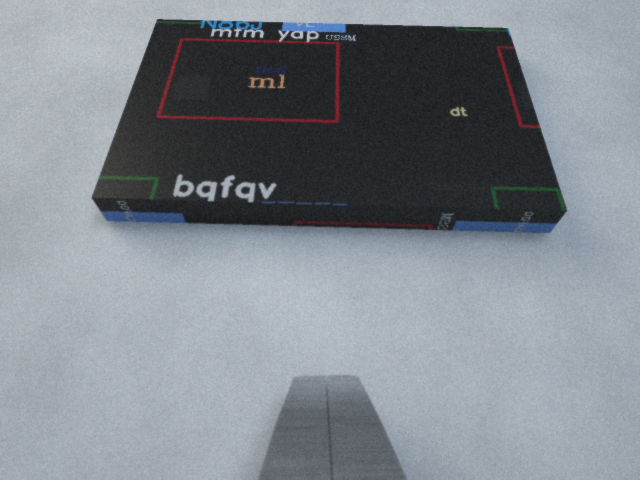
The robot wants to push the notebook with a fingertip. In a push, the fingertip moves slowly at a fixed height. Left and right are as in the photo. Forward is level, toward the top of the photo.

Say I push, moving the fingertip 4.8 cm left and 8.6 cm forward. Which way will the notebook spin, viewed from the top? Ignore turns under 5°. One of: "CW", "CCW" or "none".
CW
